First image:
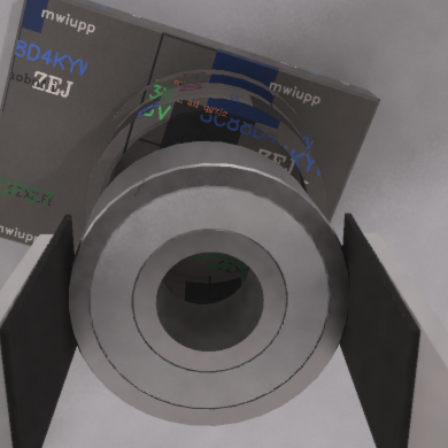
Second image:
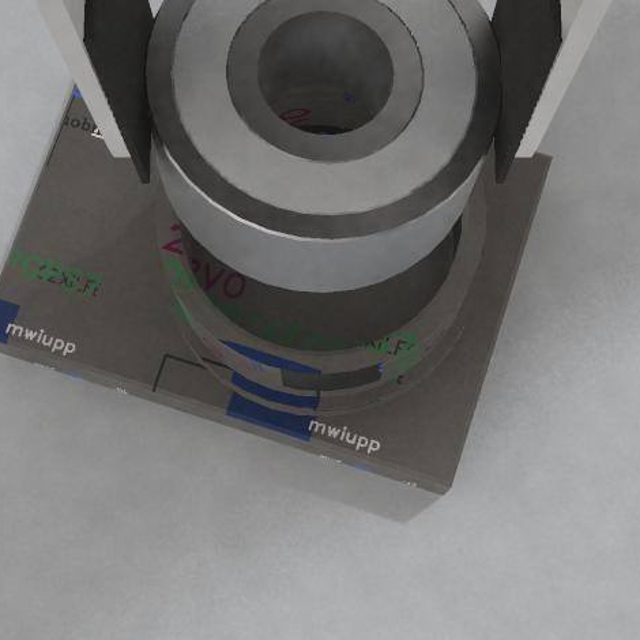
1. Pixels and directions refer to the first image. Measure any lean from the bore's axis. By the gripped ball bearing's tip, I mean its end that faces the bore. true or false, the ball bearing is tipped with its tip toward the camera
false
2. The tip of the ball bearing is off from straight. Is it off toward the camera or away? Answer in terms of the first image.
away
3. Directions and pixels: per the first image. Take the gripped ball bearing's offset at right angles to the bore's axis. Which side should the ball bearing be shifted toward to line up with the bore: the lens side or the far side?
the far side
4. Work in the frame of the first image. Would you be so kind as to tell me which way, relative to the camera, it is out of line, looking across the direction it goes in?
Toward the camera
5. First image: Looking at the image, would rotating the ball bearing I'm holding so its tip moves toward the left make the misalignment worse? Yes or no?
Yes
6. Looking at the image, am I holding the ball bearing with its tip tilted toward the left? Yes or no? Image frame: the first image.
Yes
